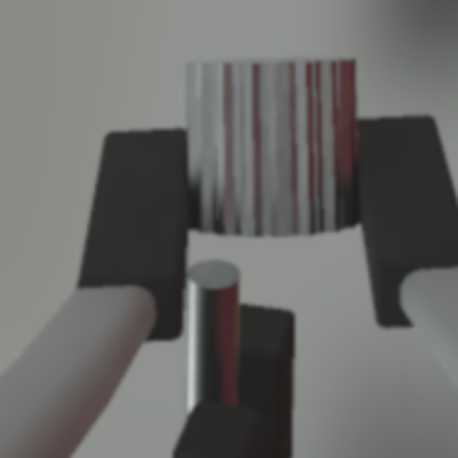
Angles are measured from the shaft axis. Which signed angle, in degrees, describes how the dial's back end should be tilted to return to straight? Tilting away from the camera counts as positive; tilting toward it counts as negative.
-21.2°
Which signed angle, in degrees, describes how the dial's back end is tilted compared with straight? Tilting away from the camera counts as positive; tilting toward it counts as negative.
+21.2°
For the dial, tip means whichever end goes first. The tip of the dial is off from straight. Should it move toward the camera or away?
away
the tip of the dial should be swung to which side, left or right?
left
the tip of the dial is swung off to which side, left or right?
right
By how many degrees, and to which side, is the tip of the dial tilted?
1.9° to the right
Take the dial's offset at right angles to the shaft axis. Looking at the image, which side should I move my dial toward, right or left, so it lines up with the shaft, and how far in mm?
Left, 6.0 mm
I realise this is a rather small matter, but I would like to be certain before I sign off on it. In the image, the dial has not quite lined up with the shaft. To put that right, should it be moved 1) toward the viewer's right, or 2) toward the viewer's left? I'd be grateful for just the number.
2
